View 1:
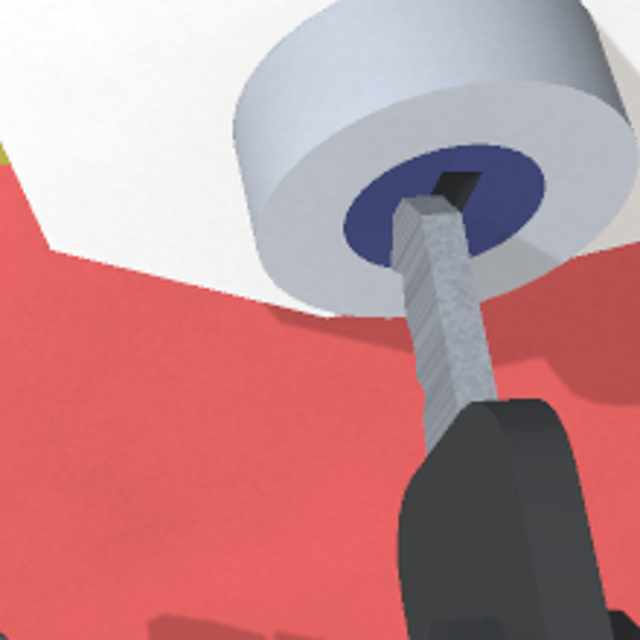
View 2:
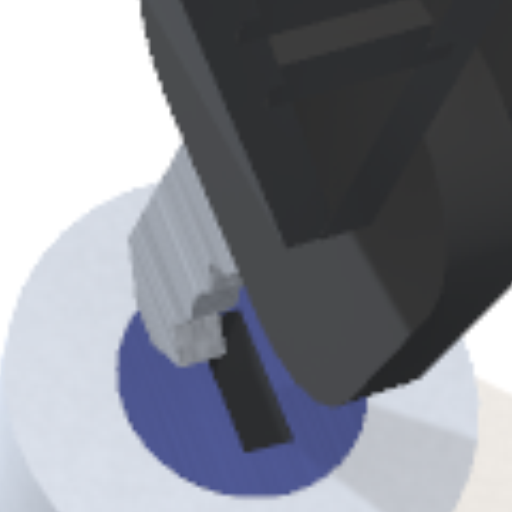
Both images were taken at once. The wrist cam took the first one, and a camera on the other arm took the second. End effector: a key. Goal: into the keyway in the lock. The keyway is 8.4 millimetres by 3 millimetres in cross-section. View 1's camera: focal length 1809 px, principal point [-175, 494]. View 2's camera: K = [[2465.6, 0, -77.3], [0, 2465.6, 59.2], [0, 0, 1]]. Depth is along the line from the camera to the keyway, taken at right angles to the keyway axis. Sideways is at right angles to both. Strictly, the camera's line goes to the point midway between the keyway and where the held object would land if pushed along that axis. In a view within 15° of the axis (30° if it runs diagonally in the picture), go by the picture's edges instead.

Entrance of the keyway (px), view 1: [443, 209]
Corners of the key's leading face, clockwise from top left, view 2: [136, 303], [180, 290], [196, 329], [152, 343]
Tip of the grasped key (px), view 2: [166, 316]

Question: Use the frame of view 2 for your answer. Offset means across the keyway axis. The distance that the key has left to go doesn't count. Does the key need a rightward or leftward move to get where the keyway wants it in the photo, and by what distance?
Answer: Rightward, 5 mm
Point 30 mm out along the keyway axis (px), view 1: [546, 577]
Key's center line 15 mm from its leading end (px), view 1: [454, 402]

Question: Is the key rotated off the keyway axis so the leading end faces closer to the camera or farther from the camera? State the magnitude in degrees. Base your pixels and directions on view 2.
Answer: 7 degrees farther

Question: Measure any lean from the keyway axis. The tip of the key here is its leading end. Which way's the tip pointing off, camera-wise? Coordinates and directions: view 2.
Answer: Away from the camera.
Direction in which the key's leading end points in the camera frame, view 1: [-0.05, -0.93, 0.36]

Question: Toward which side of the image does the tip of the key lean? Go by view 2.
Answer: Left

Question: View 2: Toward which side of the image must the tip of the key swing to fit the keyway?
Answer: Right

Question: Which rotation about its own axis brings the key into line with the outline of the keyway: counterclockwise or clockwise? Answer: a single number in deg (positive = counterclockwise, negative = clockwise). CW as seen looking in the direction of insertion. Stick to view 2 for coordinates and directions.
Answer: -3

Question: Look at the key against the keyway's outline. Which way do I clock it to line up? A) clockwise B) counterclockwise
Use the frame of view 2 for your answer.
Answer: A
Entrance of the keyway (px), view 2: [242, 380]
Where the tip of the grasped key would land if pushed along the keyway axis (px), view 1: [409, 177]
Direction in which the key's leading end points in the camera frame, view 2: [-0.12, 0.42, 0.90]
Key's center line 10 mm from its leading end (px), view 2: [207, 253]
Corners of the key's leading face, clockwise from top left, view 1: [402, 197], [441, 195], [431, 213], [393, 215]

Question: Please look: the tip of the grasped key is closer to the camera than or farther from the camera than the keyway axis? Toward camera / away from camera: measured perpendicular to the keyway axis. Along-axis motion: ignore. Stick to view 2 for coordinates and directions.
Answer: Farther

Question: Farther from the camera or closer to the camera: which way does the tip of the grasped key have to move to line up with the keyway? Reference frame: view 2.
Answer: Closer
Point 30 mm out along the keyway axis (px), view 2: [362, 89]
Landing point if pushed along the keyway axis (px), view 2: [159, 337]
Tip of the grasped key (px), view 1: [417, 205]

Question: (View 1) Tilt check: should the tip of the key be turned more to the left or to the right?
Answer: left
